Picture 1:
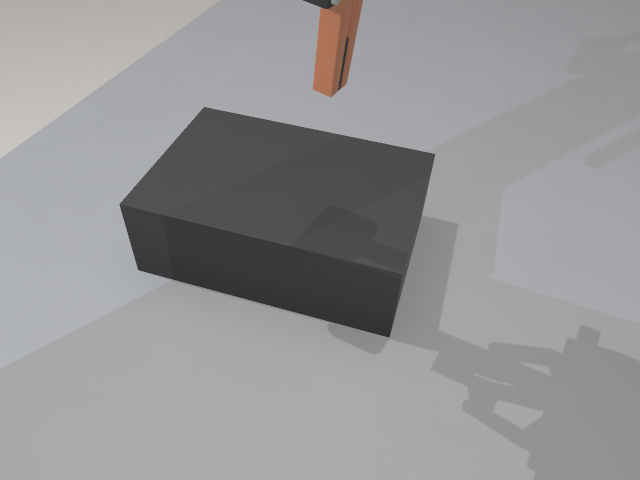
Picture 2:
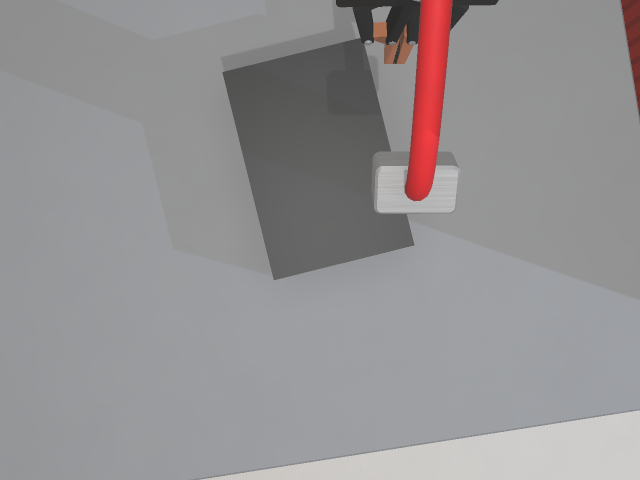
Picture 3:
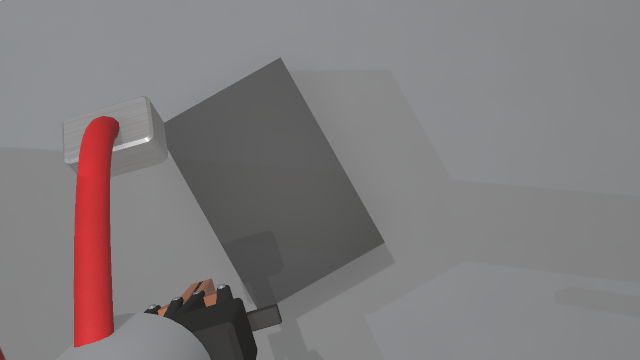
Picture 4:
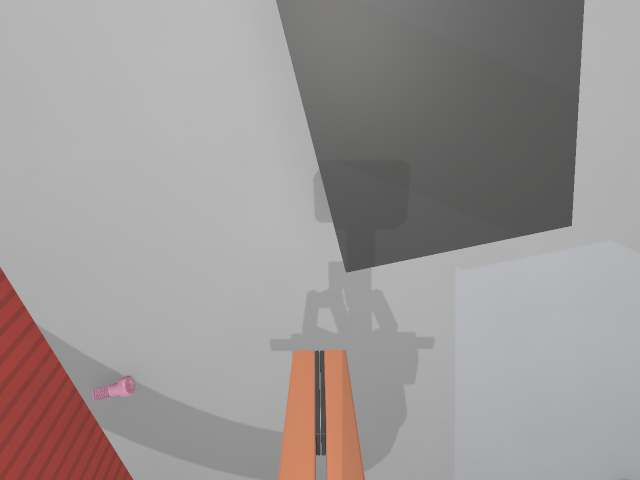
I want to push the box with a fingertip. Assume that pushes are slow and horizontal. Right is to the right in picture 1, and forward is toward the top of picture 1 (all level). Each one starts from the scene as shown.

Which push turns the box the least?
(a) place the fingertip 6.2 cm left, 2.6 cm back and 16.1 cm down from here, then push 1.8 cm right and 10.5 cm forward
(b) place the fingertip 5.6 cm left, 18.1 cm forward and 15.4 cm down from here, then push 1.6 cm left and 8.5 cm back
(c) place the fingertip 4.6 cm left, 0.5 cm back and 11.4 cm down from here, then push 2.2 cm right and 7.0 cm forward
(c)
